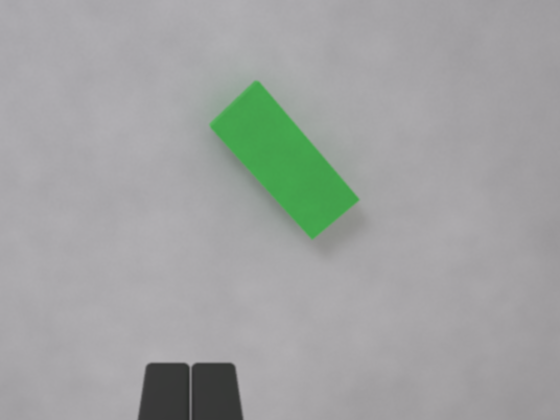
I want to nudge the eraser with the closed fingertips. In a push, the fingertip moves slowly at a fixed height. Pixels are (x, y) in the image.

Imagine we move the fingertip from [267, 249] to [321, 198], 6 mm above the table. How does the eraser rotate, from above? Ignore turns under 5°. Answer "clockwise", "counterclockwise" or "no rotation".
counterclockwise
